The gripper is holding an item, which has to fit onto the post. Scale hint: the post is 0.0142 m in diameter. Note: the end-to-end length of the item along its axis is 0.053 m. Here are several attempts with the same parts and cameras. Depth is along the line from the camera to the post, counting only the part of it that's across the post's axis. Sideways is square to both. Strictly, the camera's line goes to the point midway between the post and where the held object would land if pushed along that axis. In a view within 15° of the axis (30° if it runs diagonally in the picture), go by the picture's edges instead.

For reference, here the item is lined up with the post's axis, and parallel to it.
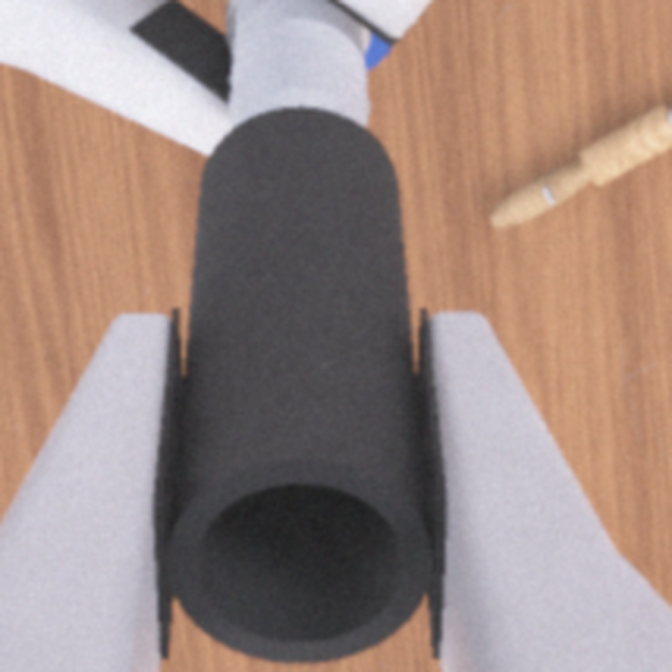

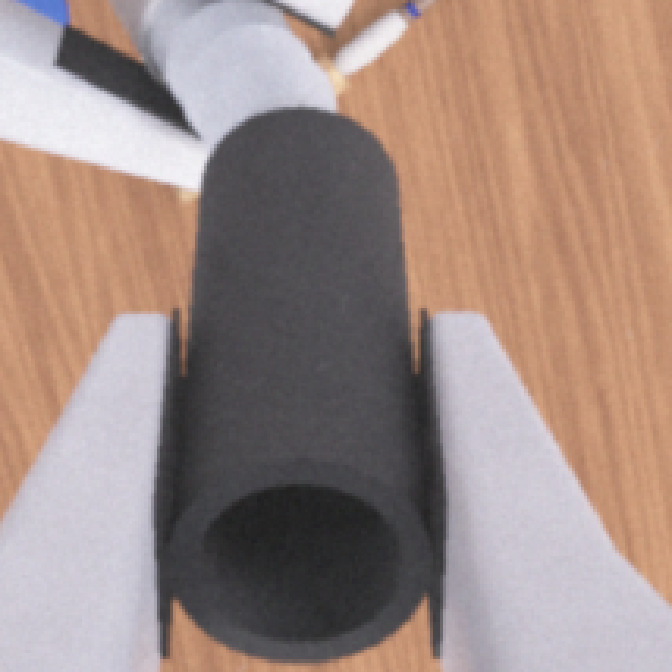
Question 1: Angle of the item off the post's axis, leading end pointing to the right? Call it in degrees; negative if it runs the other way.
16

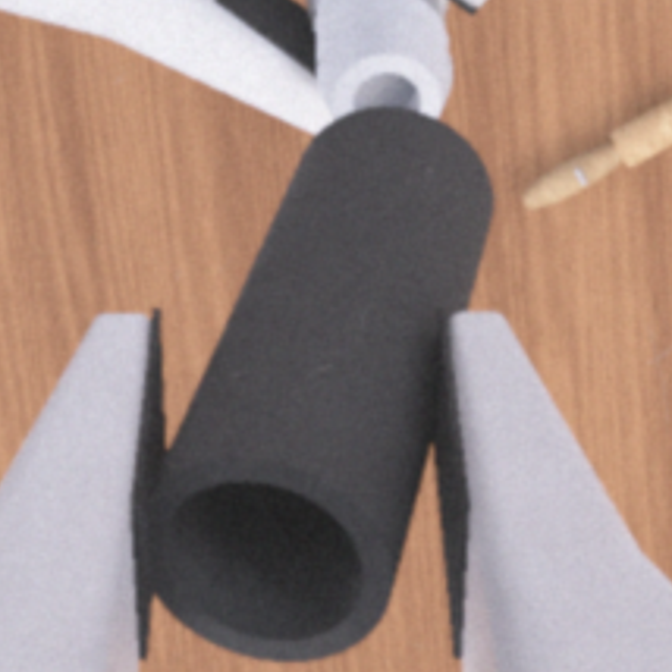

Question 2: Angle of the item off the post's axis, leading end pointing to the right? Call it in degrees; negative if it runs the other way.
13

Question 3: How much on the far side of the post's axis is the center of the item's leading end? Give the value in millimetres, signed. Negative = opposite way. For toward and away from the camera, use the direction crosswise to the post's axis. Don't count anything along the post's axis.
0.0

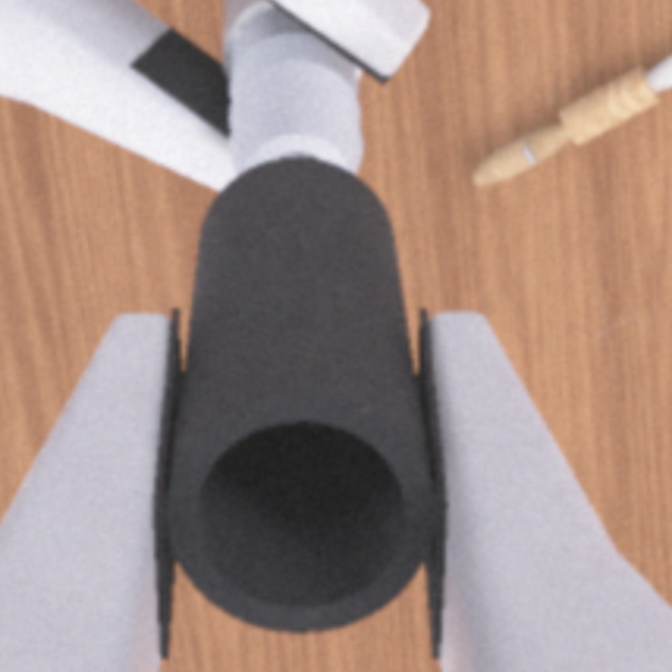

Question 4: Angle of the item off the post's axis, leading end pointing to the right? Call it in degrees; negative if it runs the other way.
0

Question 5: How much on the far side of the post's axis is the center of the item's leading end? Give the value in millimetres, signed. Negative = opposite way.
-2.9

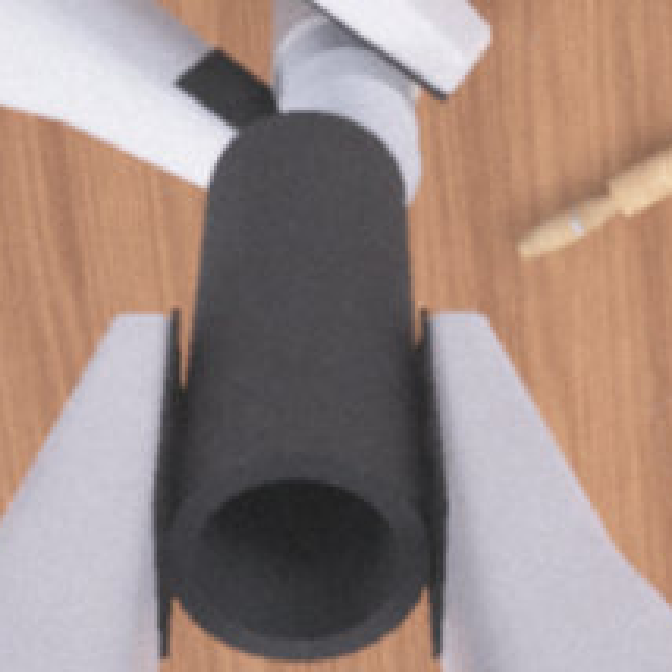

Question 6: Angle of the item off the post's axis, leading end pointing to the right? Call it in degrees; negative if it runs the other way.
1

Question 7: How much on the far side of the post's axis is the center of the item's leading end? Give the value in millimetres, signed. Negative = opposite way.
-2.6
